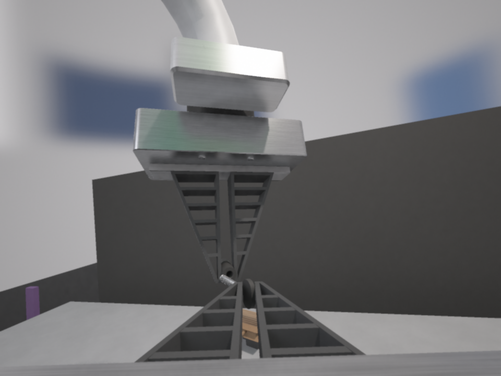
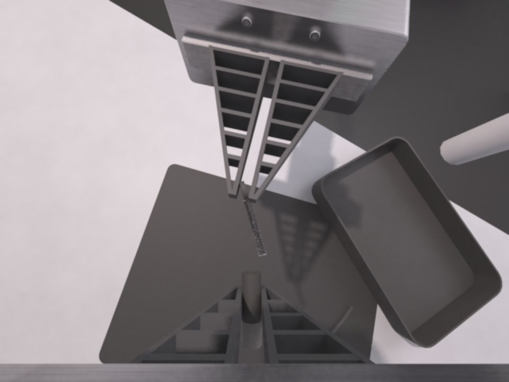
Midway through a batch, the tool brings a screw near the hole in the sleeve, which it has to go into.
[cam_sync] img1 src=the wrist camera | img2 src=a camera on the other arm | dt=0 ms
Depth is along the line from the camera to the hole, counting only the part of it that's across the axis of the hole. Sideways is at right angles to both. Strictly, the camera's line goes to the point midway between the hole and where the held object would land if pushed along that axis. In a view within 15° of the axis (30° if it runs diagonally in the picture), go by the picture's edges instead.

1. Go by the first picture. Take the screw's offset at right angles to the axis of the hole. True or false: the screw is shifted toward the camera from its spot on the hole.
True

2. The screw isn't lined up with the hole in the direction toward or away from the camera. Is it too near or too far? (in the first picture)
Too near

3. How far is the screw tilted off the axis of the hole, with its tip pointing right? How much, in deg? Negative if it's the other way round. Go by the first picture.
-15

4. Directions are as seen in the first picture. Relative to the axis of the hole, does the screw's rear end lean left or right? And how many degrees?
15° right

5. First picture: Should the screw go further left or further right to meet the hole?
right
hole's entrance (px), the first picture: [229, 274]
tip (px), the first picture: [222, 278]
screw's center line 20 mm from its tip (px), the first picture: [237, 287]
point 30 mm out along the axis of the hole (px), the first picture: [238, 289]
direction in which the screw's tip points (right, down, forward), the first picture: [-0.49, 0.12, 0.86]
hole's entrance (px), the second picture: [251, 272]
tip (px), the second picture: [263, 255]
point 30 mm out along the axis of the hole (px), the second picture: [251, 208]
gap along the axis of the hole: 7.9 mm
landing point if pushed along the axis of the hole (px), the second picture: [263, 272]
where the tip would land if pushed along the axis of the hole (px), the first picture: [221, 274]
